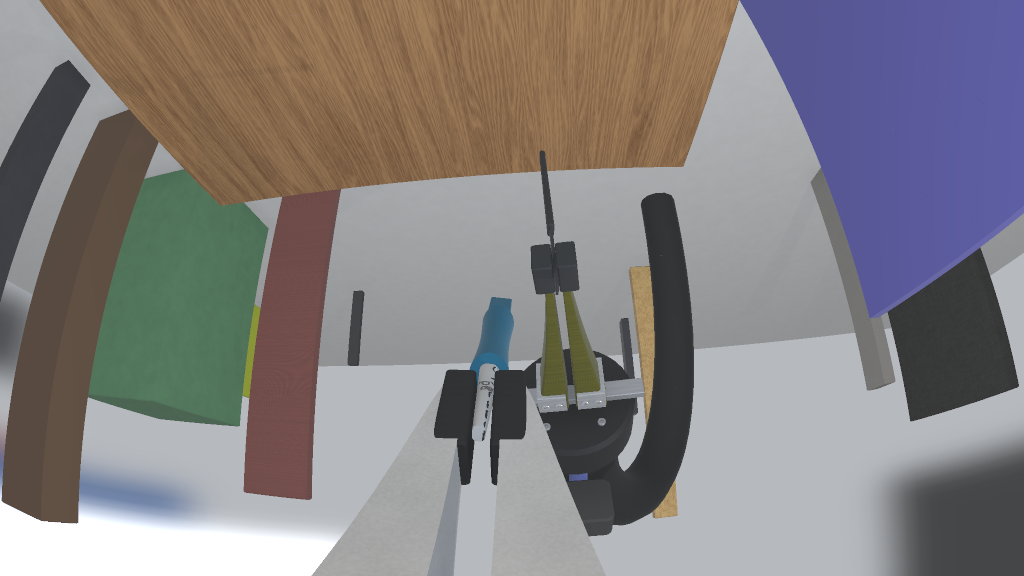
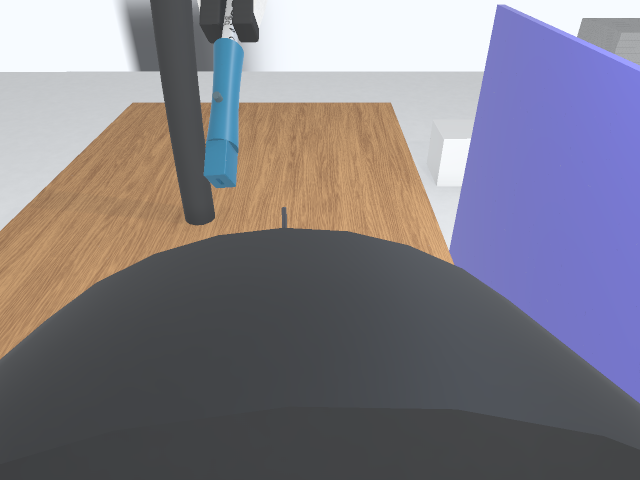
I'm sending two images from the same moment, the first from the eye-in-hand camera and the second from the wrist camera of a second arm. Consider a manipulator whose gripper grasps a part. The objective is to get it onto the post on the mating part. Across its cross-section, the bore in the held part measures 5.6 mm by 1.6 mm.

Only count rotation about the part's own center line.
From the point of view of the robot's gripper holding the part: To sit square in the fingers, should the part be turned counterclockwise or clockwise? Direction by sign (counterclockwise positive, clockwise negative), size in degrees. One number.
6

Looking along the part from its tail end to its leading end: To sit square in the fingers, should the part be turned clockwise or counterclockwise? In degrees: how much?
Counterclockwise, 6 deg

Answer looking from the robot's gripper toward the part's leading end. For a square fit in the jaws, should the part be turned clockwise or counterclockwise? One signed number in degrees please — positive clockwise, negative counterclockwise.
-6
